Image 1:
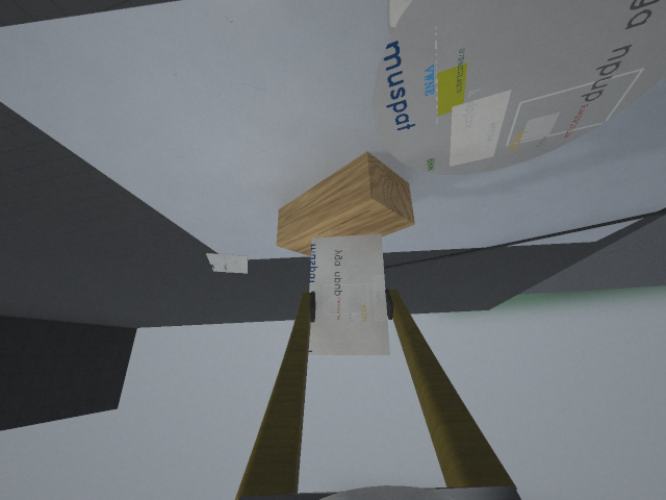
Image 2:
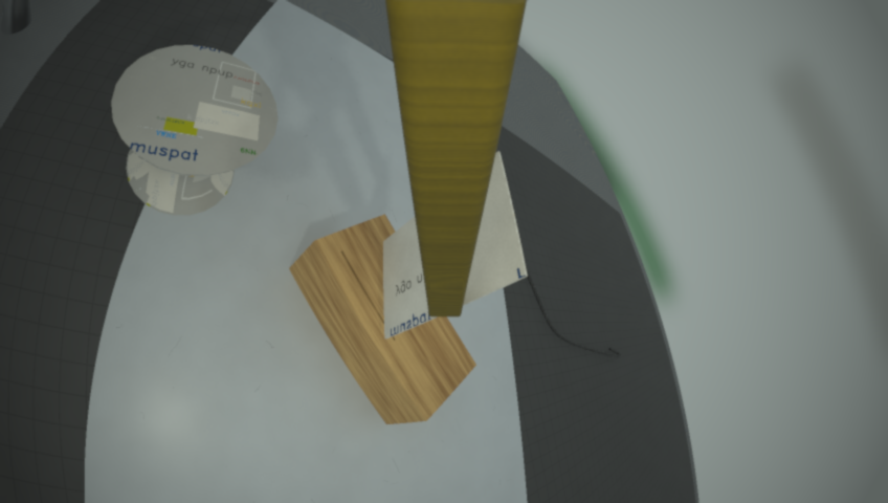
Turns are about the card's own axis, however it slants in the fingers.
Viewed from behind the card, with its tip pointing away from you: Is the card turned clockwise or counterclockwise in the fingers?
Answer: Counterclockwise
